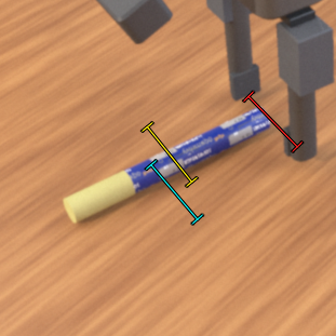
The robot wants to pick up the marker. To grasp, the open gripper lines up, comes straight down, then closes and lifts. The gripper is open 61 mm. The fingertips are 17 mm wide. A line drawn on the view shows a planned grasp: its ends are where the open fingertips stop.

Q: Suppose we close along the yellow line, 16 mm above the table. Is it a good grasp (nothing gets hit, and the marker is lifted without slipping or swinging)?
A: No.
